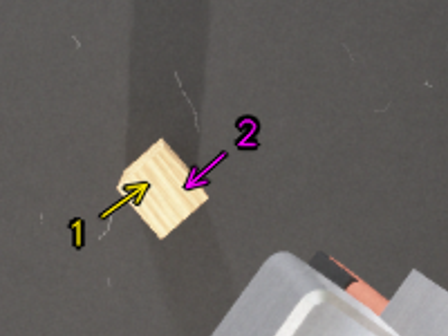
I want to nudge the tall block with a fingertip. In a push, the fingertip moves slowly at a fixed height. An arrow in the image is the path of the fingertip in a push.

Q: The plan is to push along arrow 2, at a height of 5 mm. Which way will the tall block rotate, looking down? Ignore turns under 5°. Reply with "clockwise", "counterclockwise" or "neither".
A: clockwise
